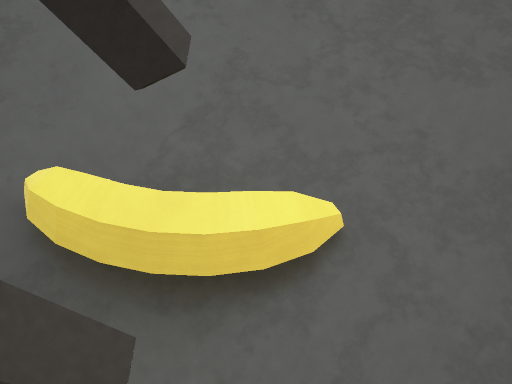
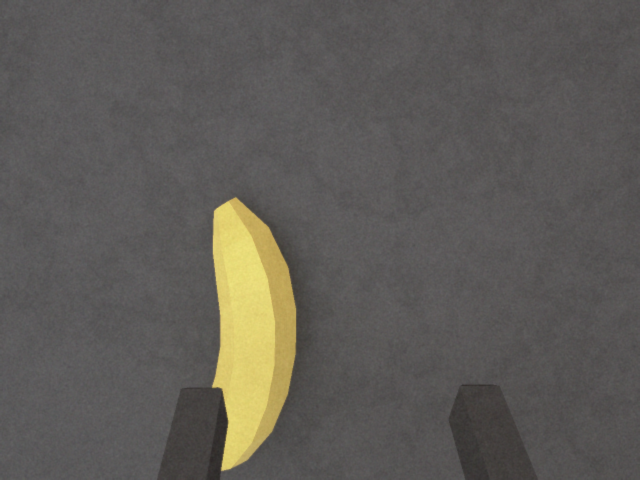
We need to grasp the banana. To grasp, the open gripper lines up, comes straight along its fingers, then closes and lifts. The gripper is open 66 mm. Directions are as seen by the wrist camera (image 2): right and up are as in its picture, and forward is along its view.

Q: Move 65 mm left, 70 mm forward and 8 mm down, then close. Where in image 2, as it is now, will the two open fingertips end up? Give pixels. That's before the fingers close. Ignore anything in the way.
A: (114, 361) and (262, 359)

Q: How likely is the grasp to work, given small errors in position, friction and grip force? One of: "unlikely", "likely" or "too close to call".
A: unlikely
